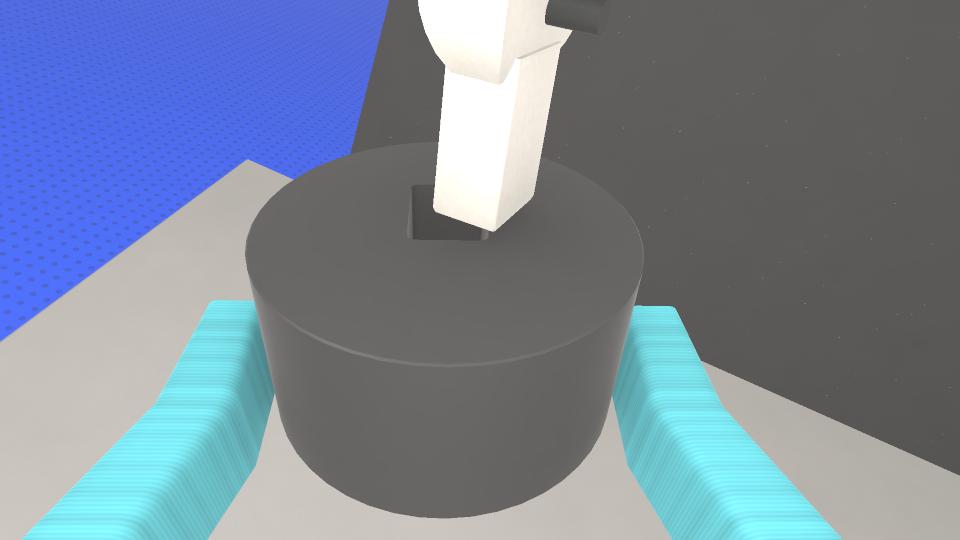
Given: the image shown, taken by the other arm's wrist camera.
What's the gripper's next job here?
Swing the held object's tail end 4° to the left and 5° nearer to the camera, pivoting on its tip. Roll it 30° anticlockwise, as seen from its tail end. Shift the held object 5.3 mm to the left and 1.8 mm further from the camera. Then push it straight in.
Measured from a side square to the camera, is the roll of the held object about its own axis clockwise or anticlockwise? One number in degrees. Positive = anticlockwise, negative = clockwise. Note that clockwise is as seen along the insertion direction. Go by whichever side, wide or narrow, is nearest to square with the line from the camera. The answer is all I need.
-23
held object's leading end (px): (484, 204)
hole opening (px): (447, 210)
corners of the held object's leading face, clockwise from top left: (434, 211), (477, 181), (531, 198), (493, 232)
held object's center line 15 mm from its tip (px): (499, 101)
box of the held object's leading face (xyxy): [434, 181, 531, 232]
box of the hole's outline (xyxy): [406, 184, 489, 240]
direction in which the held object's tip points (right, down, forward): [-0.12, 0.84, 0.53]
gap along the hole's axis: 2.3 mm
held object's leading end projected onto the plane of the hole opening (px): (484, 218)
